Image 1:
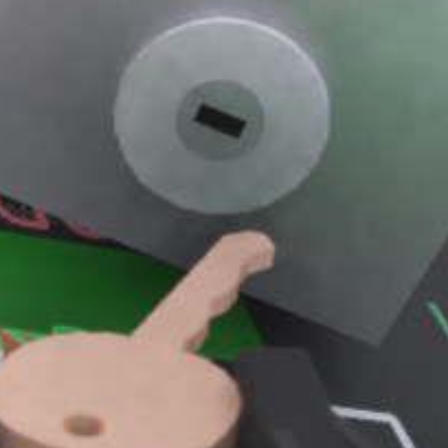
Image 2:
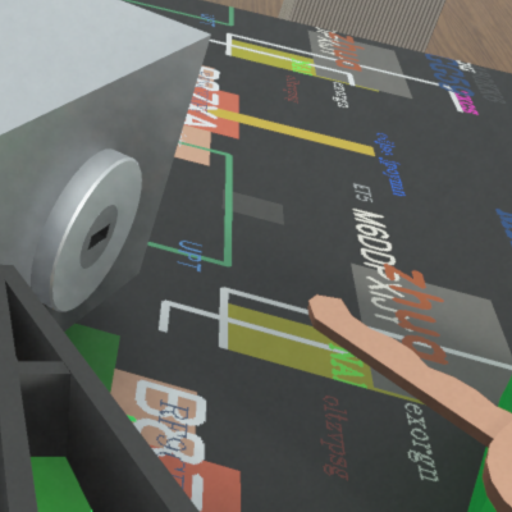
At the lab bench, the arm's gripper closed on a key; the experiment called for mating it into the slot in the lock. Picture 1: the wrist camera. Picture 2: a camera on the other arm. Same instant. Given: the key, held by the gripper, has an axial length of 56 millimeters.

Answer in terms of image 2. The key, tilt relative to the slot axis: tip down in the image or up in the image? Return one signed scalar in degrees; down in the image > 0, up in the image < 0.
-8
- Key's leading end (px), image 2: (312, 303)
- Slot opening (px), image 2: (98, 236)
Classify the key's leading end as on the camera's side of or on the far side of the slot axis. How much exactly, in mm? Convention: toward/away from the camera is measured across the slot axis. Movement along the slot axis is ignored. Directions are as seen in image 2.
Far side, 2.2 mm
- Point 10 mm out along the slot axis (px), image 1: (216, 153)
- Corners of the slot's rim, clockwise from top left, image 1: (201, 102), (247, 121), (238, 139), (192, 120)
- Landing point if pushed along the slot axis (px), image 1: (263, 110)
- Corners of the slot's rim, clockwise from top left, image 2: (91, 235), (110, 222), (106, 237), (87, 250)
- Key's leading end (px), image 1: (256, 242)
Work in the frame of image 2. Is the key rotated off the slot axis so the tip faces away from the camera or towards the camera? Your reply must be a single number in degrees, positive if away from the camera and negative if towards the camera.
16
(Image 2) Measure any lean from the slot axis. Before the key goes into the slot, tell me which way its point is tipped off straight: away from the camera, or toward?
Away
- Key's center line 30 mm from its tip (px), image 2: (484, 417)
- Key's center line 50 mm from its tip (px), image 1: (89, 434)
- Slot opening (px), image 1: (220, 121)
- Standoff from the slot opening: 35.8 mm
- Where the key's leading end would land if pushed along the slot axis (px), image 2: (117, 209)
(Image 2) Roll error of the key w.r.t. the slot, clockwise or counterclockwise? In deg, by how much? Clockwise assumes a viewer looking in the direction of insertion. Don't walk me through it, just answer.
Counterclockwise, 19 degrees
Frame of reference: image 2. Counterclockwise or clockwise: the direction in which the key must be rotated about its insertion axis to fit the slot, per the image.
clockwise
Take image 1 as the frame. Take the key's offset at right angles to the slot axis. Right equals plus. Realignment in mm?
-5.8 mm
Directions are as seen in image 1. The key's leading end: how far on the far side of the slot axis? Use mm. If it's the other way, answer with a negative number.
-1.9
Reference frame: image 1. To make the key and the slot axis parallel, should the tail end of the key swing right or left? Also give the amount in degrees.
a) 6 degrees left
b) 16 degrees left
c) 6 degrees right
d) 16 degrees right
d
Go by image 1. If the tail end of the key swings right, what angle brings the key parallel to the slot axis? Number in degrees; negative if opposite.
16
